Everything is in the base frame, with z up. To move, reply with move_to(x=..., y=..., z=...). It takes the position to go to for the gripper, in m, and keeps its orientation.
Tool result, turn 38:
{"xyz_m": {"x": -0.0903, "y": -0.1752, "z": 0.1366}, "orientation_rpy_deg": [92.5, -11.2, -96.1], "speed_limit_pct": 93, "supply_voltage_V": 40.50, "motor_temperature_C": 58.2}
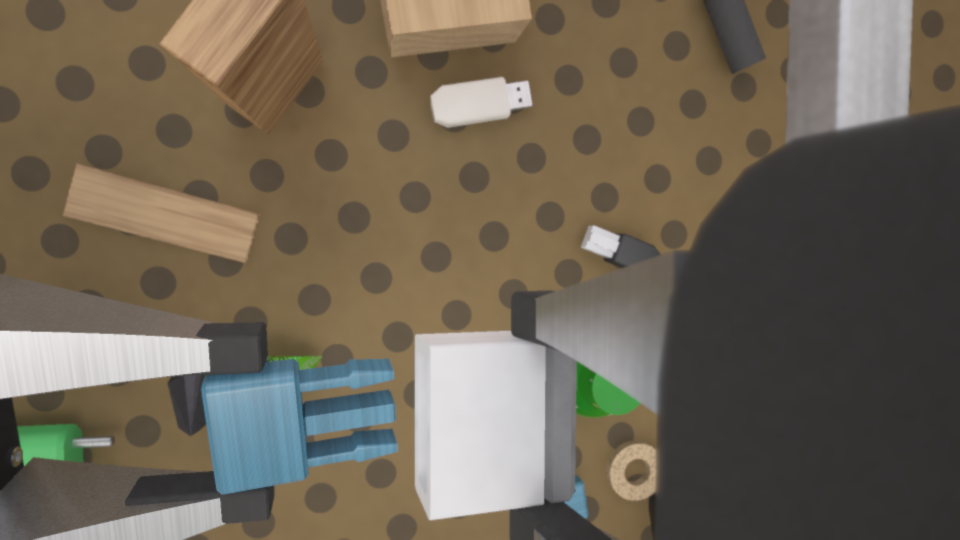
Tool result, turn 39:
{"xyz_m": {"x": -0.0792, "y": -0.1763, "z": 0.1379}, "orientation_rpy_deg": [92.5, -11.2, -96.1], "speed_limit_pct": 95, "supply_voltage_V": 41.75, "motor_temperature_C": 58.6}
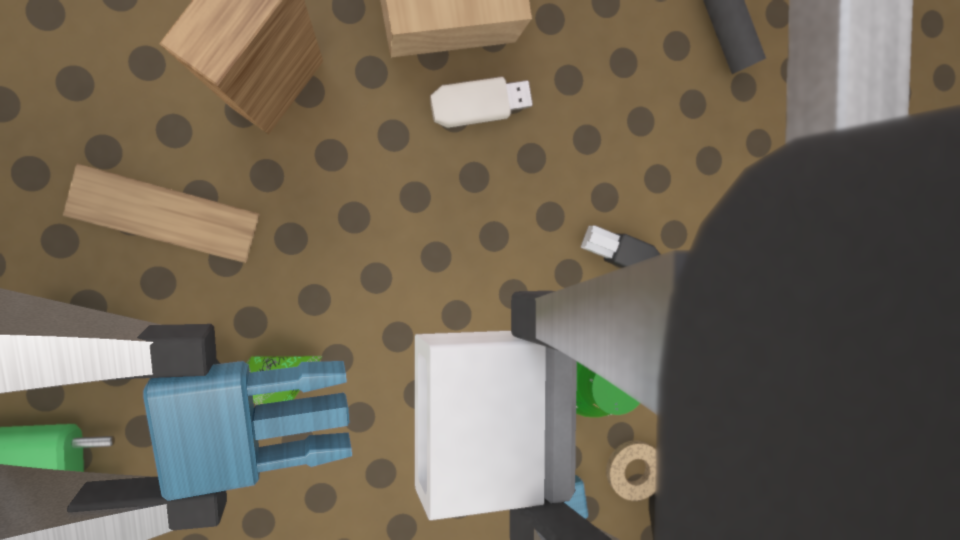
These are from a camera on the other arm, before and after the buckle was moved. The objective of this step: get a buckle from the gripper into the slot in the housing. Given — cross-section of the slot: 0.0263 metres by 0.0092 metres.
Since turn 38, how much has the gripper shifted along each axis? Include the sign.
{"x": 0.0111, "y": -0.0011, "z": 0.0013}
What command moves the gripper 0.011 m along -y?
move_to(x=-0.0792, y=-0.1873, z=0.1379)
